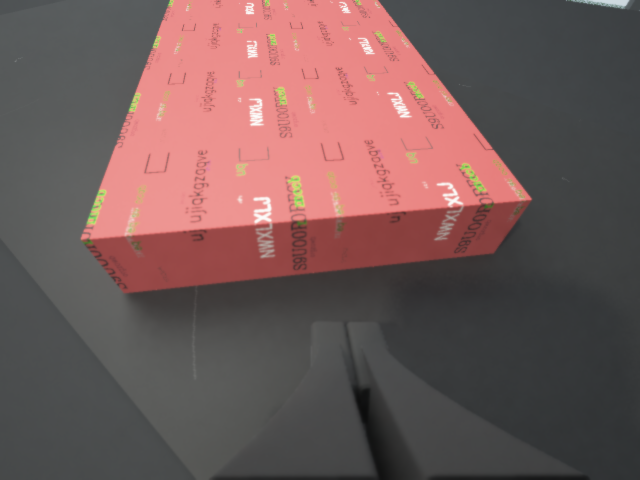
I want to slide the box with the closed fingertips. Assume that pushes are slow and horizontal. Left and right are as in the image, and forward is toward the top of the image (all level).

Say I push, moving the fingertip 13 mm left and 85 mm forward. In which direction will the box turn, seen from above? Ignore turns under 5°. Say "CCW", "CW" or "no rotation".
no rotation
